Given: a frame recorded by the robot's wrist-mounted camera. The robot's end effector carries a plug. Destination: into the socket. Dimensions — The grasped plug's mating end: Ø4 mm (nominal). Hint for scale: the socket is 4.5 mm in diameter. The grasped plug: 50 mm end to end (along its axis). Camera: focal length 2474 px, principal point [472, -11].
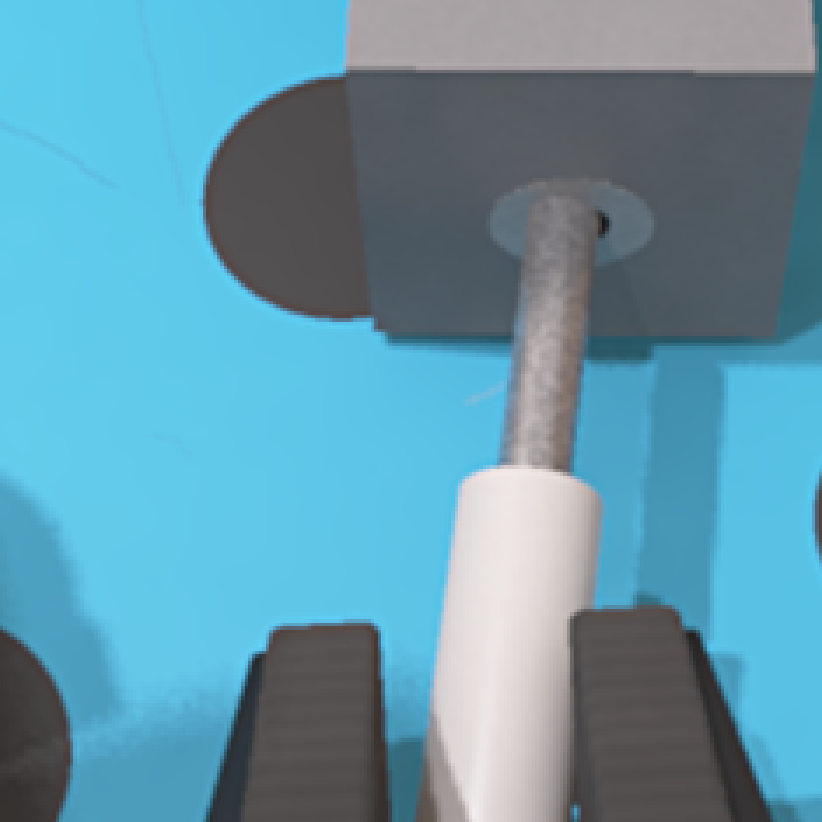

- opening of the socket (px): [571, 224]
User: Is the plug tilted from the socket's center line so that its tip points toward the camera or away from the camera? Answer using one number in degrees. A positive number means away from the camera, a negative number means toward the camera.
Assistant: 0
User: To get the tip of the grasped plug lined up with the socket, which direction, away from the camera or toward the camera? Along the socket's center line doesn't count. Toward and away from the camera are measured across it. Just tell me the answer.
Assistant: away
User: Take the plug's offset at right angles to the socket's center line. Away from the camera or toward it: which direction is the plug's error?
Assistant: Toward the camera.
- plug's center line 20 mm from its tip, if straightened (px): [565, 538]
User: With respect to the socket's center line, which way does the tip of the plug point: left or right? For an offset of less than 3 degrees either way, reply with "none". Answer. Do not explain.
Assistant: right
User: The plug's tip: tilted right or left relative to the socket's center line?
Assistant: right
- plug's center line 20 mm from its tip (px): [527, 535]
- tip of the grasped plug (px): [565, 208]
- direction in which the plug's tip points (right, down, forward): [0.12, -0.79, 0.60]
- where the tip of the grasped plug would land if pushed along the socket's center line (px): [565, 203]
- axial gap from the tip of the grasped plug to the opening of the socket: 0.3 mm
